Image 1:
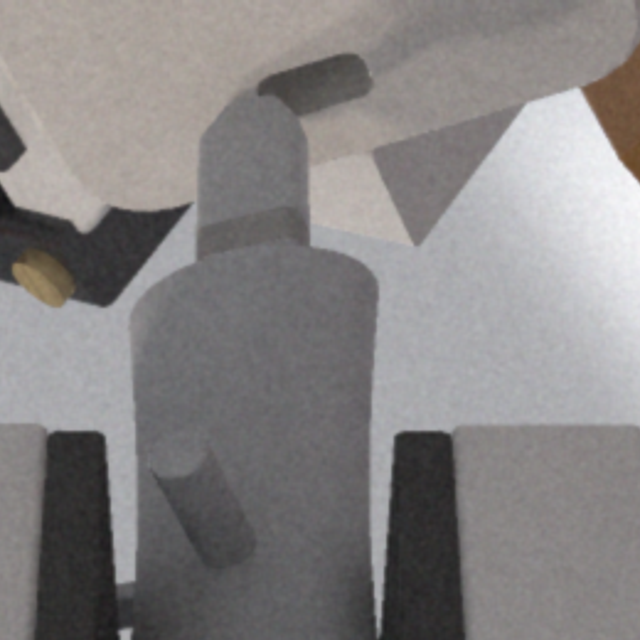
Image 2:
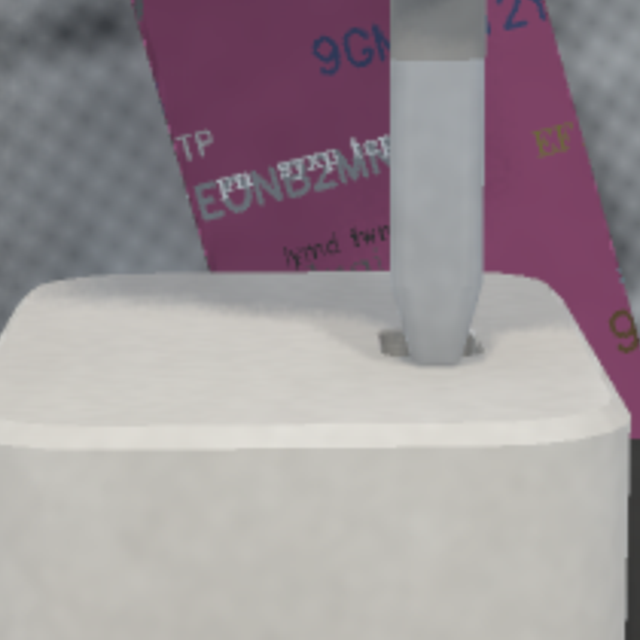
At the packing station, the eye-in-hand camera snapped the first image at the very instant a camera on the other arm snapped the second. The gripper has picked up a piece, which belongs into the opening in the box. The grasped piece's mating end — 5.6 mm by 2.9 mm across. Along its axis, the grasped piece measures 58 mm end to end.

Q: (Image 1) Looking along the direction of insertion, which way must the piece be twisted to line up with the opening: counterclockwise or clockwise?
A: counterclockwise
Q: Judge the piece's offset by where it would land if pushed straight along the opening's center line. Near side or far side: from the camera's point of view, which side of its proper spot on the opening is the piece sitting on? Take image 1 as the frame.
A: Far side
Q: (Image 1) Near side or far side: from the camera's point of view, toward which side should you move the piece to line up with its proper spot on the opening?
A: Near side
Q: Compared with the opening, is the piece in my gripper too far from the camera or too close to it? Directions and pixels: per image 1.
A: It's too far from the camera.
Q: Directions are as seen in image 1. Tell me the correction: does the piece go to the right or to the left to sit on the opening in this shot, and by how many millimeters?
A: To the right, 3 millimeters
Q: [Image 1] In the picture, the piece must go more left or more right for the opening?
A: More right
